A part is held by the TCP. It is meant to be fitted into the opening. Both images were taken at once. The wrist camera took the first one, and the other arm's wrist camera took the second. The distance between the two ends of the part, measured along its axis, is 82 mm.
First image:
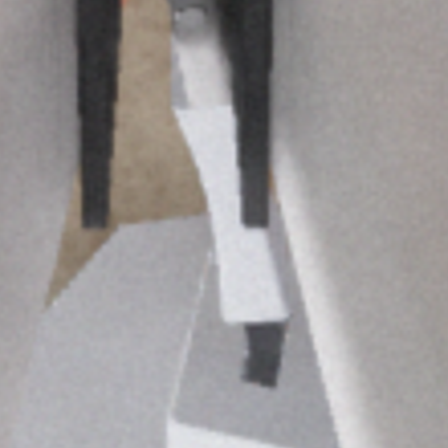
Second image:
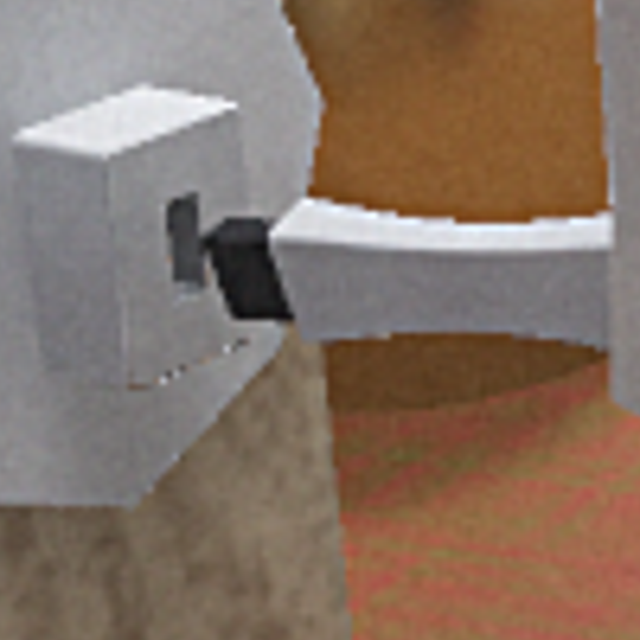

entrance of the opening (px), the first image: (265, 345)
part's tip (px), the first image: (262, 311)
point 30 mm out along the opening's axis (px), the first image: (280, 146)
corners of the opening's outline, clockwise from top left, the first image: (255, 305), (289, 313), (275, 388), (240, 379)
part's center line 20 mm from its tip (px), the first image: (238, 194)
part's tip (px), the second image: (225, 269)
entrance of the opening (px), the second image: (186, 247)
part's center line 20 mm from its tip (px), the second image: (440, 276)
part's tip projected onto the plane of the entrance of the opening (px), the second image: (195, 262)
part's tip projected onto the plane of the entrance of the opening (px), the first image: (261, 330)
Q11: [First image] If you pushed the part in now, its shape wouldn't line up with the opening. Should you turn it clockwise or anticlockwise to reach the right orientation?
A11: Turn it clockwise.
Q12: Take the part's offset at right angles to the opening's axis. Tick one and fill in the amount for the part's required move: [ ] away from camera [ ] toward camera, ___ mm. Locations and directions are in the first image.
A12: Toward camera, 1.5 mm
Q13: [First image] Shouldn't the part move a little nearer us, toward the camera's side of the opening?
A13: Yes
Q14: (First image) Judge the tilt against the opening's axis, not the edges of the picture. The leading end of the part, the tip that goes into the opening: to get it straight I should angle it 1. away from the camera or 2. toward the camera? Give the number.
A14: 2
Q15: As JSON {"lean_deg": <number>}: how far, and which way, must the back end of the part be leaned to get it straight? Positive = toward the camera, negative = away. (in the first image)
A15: {"lean_deg": -4}
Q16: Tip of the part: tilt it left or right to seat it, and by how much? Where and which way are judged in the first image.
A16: Left by 8°
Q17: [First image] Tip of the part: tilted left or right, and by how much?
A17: Right by 8°
